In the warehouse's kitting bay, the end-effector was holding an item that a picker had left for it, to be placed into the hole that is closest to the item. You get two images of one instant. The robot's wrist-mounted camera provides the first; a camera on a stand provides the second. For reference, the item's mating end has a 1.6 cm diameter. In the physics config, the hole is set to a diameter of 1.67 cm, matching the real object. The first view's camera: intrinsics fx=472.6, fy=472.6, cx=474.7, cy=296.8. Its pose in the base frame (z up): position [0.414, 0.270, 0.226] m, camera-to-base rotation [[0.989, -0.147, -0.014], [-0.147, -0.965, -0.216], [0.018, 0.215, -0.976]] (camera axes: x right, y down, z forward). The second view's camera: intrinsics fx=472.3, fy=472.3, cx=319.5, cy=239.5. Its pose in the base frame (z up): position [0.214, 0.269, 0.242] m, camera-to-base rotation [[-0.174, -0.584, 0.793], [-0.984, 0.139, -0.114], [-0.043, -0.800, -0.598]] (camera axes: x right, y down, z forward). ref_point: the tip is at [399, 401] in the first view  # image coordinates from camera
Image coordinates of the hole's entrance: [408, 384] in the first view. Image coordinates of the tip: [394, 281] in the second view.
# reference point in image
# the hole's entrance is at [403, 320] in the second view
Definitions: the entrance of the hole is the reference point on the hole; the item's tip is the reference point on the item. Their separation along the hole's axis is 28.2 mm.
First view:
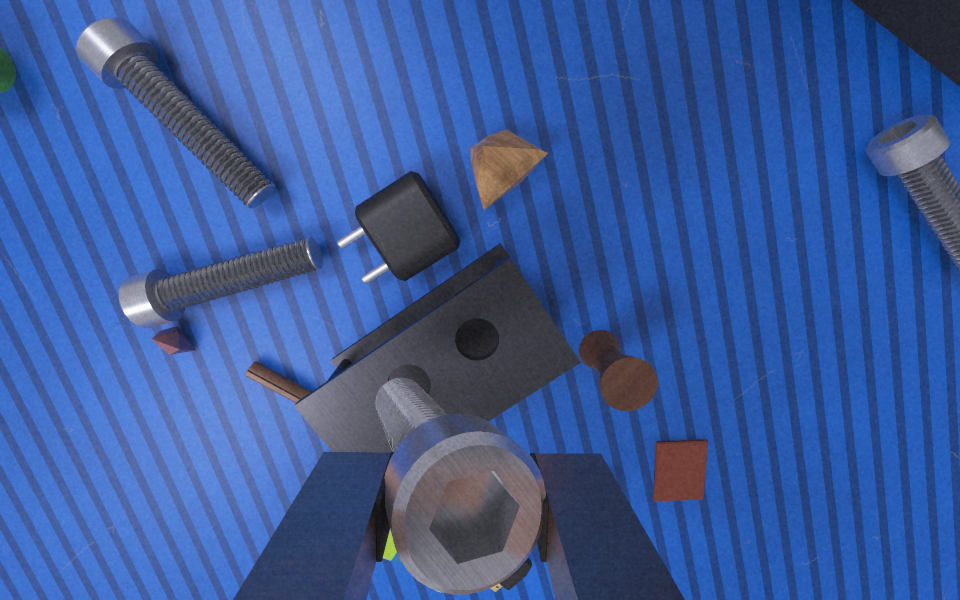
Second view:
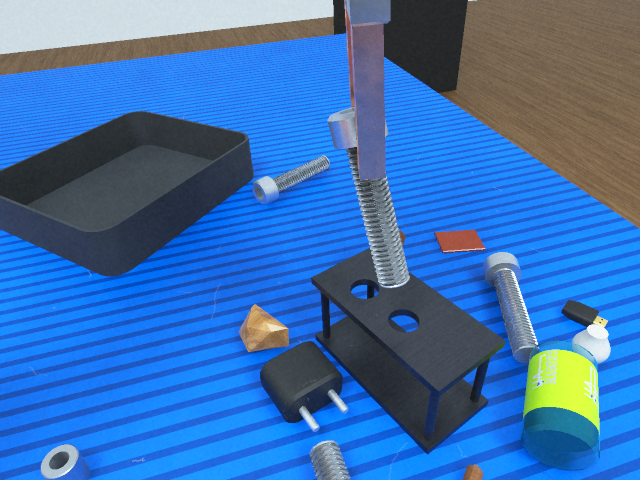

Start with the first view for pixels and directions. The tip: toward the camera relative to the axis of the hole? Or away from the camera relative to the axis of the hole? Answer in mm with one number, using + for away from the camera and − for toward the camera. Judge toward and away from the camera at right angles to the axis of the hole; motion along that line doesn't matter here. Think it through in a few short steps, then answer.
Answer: The first view: tip at [399, 401], hole at [408, 384]
The second view: tip at [394, 281], hole at [403, 320]
Let g be the gap along the axis, d the offset away from the first view's camera, and s the offset to the right in the first view
s ≈ -1.5 mm
In the first view it looks 5.7 mm out along the axis: 0.4 g + 0.91 d + 0.01 s = 5.7
In the second view it looks 18.8 mm out along the axis: 0.69 g - 0.06 d + 0.72 s = 18.8
Solving: g = 28.3 mm, d = -6.1 mm
=> -6.1
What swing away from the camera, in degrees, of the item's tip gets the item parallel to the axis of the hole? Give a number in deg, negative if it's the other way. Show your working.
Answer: Tip at [399, 401]
50 mm back along its center line: [429, 446]
If it were straight, that would be at [367, 498]
The difference has a component of 57.9 px toward the camera
At about 4.05 px/mm, that's 57.9 / 4.05 = 14.3 mm
Its rear end leans asin(14.3 / 50) = 17° that way, so its tip points away from the camera
=> -17
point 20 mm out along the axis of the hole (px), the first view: [402, 408]
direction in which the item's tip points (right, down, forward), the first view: [-0.29, 0.01, 0.96]
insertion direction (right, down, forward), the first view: [-0.02, -0.22, 0.98]
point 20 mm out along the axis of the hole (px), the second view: [406, 293]
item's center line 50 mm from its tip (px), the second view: [372, 186]
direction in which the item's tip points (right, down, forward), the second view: [0.26, 0.90, 0.34]
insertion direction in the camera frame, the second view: [0.04, 0.80, 0.60]
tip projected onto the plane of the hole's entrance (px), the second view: [391, 320]
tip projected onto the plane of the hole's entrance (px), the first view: [409, 369]
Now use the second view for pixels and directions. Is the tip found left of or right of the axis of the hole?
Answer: left
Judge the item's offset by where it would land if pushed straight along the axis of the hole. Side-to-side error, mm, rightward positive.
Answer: -6.3 mm
